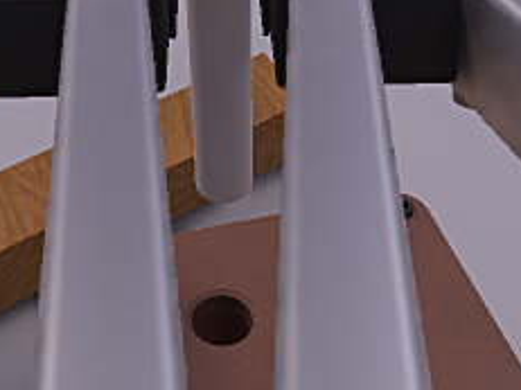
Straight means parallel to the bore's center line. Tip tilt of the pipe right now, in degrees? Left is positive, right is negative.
-2.8°
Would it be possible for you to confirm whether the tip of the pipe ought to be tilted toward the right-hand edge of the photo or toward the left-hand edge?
It ought to be tilted toward the left-hand edge.
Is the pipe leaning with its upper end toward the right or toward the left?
Its upper end is leaning toward the left.
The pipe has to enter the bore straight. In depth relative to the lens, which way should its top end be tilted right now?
Away from the lens
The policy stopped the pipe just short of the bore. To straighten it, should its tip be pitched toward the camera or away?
Its tip should be pitched toward the camera.
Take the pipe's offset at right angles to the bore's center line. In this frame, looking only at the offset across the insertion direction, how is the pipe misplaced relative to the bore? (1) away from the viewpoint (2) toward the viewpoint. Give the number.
2
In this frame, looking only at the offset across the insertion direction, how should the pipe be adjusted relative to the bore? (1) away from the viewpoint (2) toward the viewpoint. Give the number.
1
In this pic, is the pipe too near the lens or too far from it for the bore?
Too near
